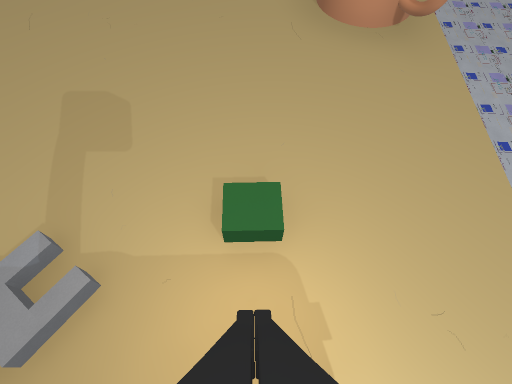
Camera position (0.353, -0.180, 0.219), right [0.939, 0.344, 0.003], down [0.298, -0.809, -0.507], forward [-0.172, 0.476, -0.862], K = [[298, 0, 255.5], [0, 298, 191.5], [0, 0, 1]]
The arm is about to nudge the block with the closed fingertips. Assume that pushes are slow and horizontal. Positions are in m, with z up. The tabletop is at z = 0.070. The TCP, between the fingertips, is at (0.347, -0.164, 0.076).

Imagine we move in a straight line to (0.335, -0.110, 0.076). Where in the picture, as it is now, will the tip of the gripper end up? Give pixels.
(267, 211)

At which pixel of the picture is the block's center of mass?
(252, 211)

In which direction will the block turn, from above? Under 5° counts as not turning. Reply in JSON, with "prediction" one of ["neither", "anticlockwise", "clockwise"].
{"prediction": "anticlockwise"}

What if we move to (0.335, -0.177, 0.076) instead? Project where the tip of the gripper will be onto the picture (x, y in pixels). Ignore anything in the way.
(217, 343)

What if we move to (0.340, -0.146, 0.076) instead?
(253, 279)
